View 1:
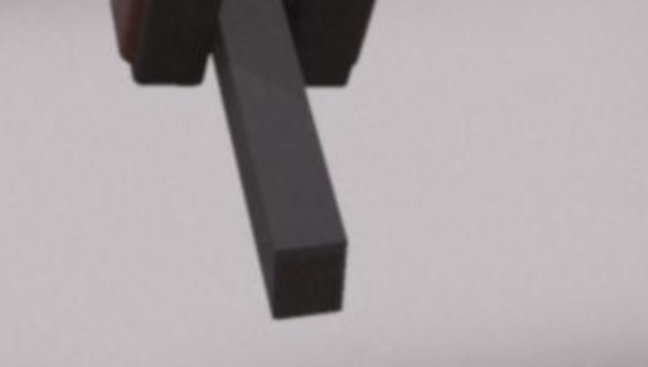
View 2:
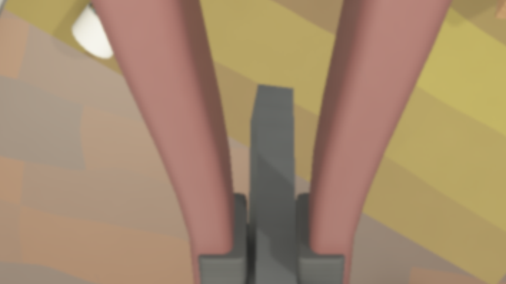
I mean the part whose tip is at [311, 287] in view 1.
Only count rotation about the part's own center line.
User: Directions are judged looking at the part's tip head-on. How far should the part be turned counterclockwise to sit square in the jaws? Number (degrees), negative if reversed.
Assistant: -10
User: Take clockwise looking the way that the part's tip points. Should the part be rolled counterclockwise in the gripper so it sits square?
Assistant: Yes
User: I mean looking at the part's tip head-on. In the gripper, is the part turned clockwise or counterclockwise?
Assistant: Counterclockwise
